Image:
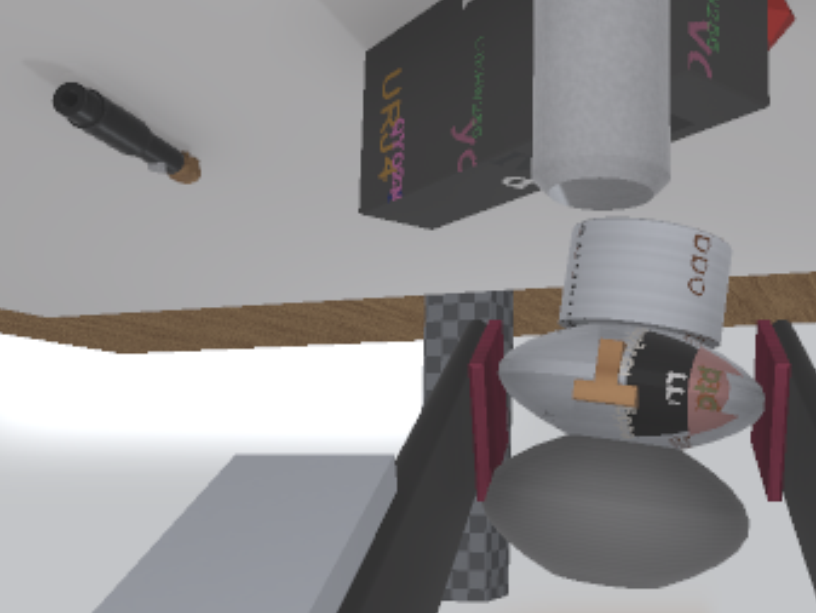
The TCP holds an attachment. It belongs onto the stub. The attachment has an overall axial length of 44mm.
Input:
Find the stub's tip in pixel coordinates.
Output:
[601, 194]
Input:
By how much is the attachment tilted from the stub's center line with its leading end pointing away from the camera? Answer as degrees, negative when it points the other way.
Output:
-1
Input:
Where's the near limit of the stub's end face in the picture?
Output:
[599, 177]
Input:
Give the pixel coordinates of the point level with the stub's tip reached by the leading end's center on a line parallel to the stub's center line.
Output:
[652, 218]
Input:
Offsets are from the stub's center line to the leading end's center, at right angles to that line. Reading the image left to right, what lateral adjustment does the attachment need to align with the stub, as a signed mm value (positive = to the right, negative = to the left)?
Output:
-6 mm
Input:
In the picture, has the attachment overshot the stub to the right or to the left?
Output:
It has overshot to the right.
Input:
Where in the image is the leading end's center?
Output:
[652, 240]
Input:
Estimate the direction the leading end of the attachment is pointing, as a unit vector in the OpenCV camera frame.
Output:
[0.14, -0.98, 0.11]
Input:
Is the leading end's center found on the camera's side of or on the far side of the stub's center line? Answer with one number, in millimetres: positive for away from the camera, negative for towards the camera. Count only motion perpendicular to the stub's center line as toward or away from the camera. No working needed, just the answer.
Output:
+10
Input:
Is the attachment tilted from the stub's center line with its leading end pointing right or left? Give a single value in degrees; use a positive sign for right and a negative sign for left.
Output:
+8
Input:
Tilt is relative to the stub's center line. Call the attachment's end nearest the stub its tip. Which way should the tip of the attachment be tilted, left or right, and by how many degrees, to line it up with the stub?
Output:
Left, 8 degrees
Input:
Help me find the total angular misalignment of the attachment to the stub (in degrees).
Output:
8°
